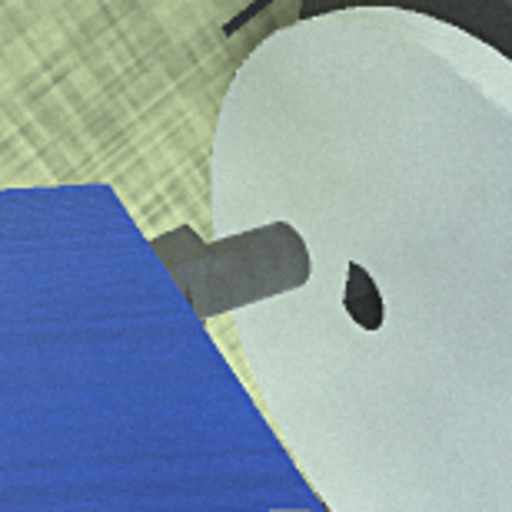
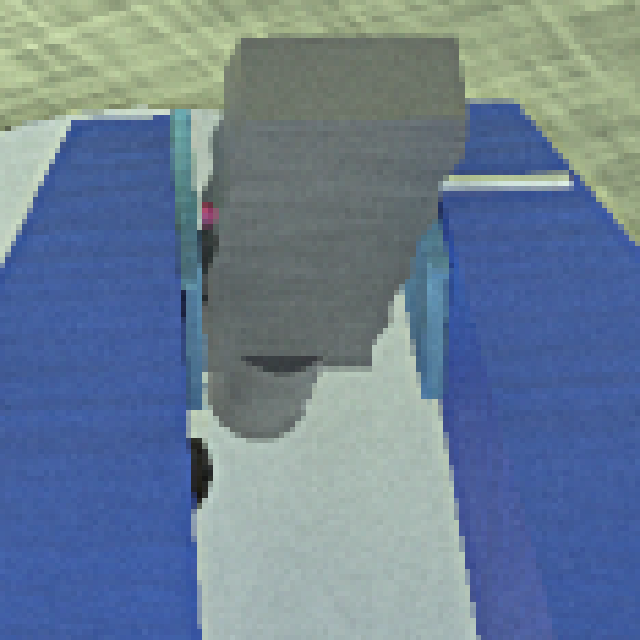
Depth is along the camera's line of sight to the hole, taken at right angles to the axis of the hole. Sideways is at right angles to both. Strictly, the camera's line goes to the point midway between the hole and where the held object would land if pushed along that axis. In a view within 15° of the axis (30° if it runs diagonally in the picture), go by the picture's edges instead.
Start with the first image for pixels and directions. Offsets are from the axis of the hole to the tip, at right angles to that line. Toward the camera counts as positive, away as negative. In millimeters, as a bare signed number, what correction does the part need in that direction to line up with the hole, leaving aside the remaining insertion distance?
-3.9
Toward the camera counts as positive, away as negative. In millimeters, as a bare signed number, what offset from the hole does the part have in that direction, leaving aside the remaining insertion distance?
3.9
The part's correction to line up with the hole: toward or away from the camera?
Away
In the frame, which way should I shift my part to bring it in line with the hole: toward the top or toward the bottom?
bottom
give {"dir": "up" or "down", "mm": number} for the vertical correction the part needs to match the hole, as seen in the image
{"dir": "down", "mm": 7.4}
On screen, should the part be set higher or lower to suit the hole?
lower
